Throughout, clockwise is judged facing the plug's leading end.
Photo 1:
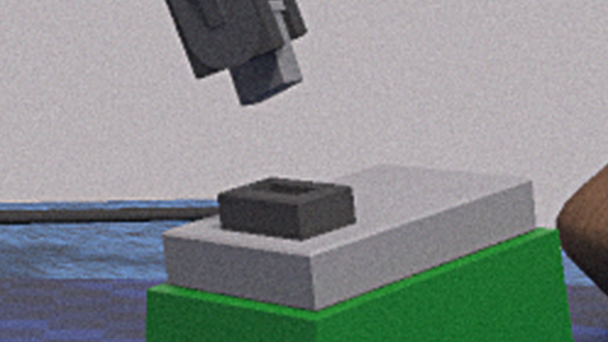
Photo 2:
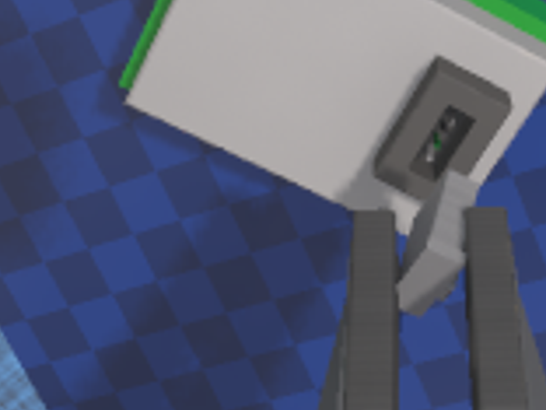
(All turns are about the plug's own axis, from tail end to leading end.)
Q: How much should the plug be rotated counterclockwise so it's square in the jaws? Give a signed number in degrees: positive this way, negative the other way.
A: -25
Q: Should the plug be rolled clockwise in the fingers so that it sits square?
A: yes
